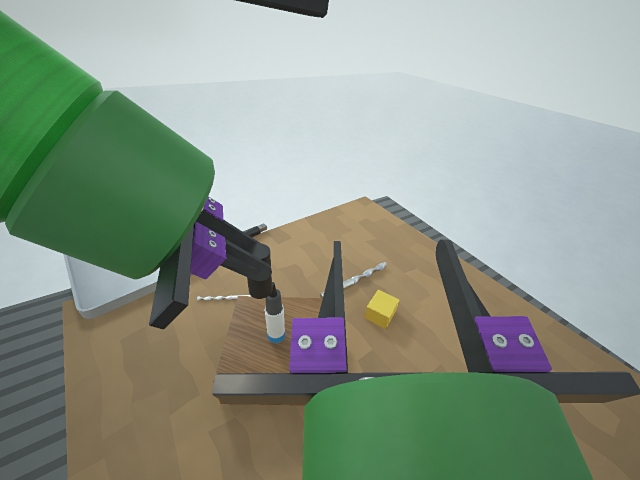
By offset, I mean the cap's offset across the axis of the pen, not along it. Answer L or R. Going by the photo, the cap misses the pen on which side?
L
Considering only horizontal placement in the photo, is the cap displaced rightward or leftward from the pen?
It's displaced leftward.
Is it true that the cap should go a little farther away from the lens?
Yes
